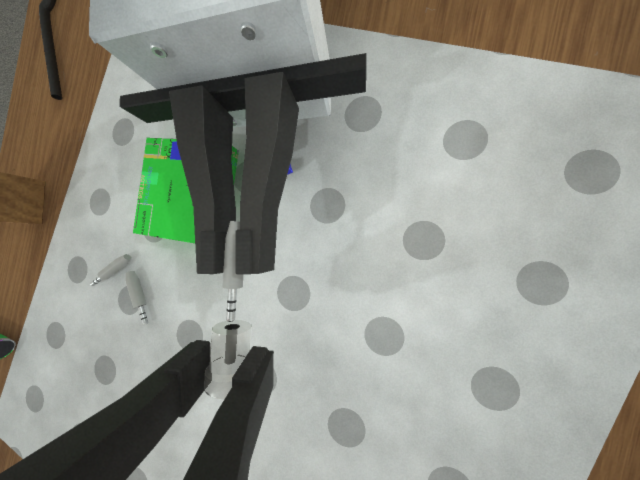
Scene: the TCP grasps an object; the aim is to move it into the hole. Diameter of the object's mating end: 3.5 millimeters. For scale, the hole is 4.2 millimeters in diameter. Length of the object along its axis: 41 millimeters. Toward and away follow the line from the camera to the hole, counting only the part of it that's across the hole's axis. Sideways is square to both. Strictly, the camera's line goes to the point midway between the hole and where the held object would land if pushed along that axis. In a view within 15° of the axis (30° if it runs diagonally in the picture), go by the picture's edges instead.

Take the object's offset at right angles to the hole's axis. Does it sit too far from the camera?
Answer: Yes.
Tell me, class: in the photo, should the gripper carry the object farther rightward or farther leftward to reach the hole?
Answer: It should carry it farther rightward.
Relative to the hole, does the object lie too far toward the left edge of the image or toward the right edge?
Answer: It lies too far toward the left edge.
